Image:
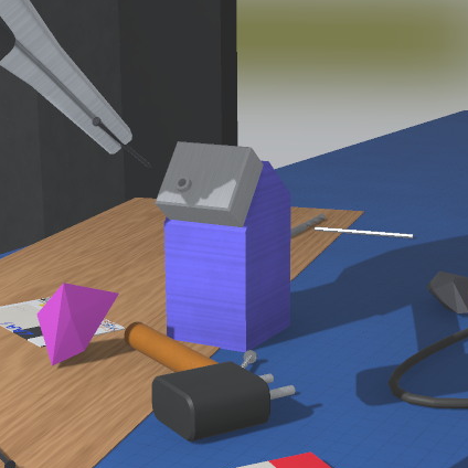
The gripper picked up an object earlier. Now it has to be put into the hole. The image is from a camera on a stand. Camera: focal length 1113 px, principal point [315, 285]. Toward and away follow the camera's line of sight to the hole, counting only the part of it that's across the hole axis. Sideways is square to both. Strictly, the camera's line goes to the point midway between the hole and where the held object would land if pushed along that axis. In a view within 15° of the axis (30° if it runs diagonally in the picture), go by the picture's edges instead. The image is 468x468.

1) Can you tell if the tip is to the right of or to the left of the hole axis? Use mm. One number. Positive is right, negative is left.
-7.4
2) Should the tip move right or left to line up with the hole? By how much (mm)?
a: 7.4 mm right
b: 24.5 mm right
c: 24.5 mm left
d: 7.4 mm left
a
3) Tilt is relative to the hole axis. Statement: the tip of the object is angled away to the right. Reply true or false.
true
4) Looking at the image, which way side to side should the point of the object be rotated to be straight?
Left
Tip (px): [151, 167]
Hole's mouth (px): [182, 182]
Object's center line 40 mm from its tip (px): [107, 130]
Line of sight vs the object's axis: 43°
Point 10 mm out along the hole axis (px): [174, 172]
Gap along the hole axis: 23.7 mm
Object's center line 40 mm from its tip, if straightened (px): [115, 125]
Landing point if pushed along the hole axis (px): [170, 190]
